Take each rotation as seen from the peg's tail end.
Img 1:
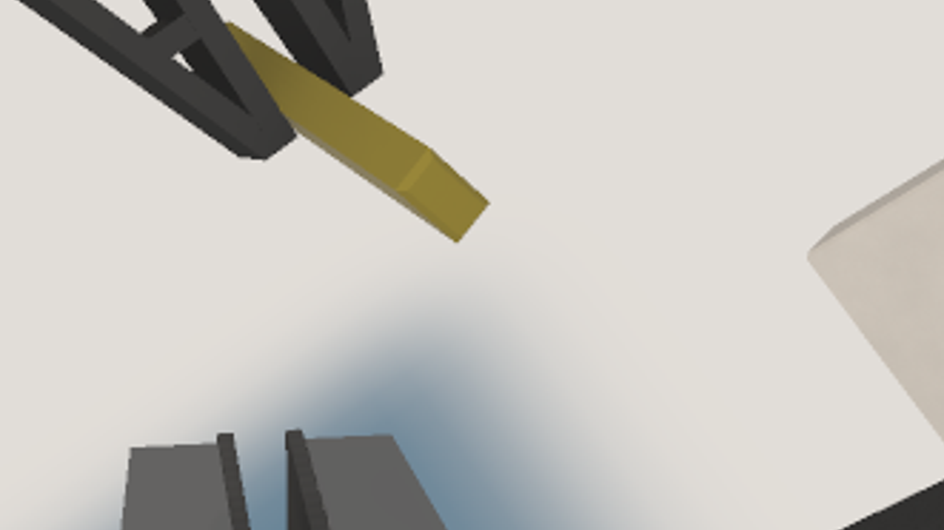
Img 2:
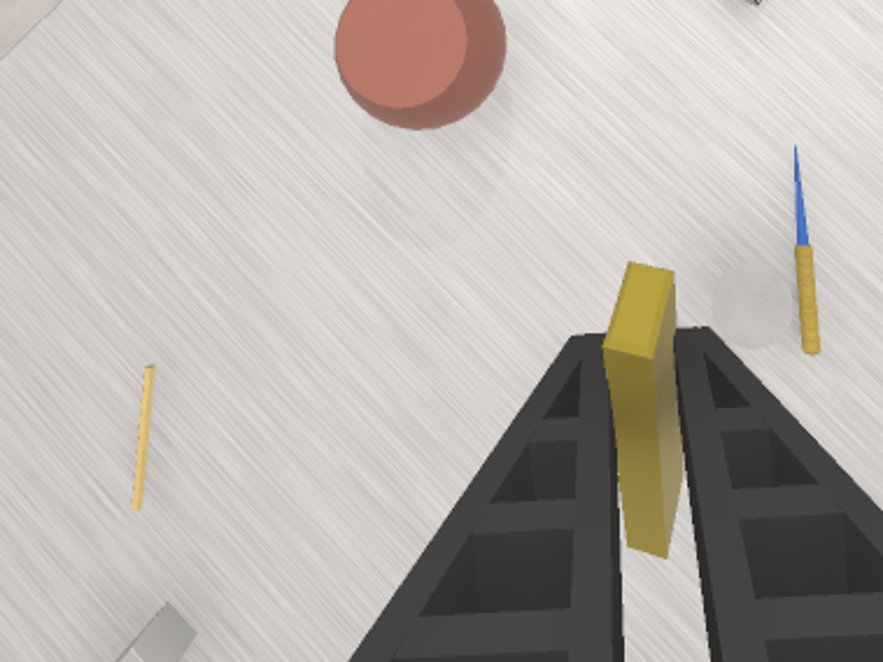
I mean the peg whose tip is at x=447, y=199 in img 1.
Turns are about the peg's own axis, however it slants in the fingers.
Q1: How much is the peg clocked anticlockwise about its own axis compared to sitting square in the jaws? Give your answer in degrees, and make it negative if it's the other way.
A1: -18
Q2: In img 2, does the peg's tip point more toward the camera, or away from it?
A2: Away
